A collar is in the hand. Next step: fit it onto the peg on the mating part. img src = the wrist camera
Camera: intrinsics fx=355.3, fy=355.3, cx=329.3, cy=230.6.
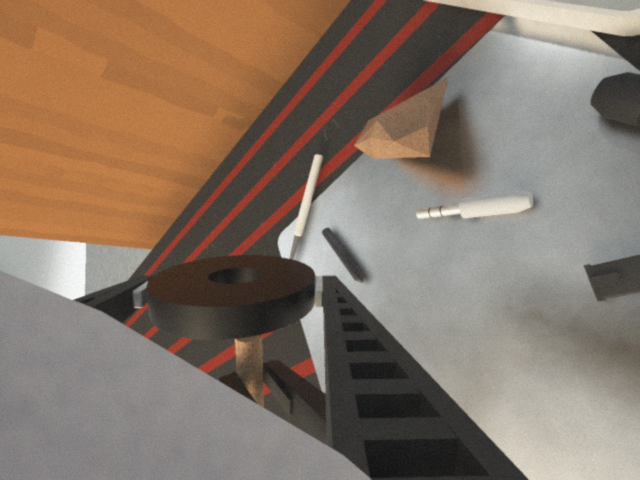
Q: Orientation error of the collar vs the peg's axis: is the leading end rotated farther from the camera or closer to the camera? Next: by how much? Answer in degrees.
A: 0.0°

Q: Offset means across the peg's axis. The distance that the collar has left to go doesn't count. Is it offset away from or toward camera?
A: Toward

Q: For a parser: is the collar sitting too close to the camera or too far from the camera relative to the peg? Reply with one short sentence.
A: It is too close to the camera.

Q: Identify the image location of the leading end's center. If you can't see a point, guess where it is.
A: [236, 302]

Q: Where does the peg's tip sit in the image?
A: [248, 335]

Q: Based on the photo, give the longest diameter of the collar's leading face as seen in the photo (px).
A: 166 px

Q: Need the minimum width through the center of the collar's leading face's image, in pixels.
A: 61 px

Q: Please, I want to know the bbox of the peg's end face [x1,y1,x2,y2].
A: [235, 329, 261, 342]

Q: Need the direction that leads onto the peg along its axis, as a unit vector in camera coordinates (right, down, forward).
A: [-0.01, 0.98, 0.19]

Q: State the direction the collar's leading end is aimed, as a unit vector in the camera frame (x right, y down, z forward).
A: [-0.01, 0.98, 0.19]

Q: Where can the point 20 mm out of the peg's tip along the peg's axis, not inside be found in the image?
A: [246, 278]

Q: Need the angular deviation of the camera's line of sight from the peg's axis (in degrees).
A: 63.3°

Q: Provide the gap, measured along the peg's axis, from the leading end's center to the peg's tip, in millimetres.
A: 14.4 mm

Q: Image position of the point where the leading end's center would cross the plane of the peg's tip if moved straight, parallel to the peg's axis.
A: [238, 344]

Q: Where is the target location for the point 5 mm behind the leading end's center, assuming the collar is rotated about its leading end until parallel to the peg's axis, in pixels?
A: [236, 286]

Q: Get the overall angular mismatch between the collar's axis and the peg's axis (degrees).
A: 0.0°
